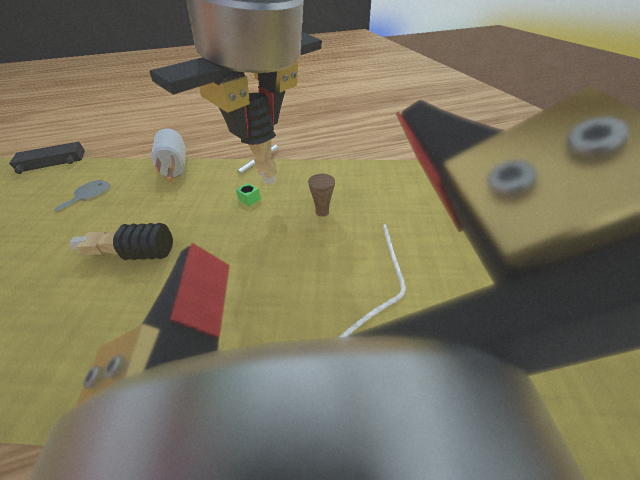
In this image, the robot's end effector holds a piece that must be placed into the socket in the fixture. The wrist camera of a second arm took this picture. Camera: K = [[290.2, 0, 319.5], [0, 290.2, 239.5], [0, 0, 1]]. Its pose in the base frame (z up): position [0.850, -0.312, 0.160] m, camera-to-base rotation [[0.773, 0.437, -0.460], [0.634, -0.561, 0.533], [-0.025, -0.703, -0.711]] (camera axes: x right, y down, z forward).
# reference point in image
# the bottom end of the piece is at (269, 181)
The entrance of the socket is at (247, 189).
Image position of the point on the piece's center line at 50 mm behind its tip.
(253, 120)
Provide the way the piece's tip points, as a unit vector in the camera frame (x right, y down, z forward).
[0.12, 0.76, 0.64]
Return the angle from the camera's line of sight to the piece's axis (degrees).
63°
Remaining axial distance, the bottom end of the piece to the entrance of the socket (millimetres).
12.1 mm
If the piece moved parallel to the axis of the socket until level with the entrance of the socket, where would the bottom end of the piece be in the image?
(271, 193)
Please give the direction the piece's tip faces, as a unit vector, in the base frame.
[0.13, -0.01, -0.99]
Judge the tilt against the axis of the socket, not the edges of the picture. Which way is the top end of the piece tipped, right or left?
It's tipped left.
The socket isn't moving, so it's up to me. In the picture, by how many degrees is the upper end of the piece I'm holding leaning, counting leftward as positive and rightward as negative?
4°
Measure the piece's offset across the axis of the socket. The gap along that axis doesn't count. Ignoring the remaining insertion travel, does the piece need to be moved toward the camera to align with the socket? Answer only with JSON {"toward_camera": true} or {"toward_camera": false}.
{"toward_camera": false}
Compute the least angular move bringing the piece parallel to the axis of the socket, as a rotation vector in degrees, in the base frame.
[1, 8, 0]
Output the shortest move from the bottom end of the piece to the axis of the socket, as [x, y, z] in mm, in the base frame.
[-22.4, -8.6, 0.0]
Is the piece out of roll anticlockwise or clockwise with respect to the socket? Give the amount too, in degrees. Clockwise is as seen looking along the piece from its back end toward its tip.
Hard to tell from this view: probably between 13° clockwise and 22° anticlockwise. A closer look or another angle would help.
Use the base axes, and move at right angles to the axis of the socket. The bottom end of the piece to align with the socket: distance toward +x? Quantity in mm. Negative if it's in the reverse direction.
-22.4
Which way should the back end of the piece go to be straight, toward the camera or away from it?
Toward the camera, by 7°.
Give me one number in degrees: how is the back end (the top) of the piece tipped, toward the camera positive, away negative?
-7°
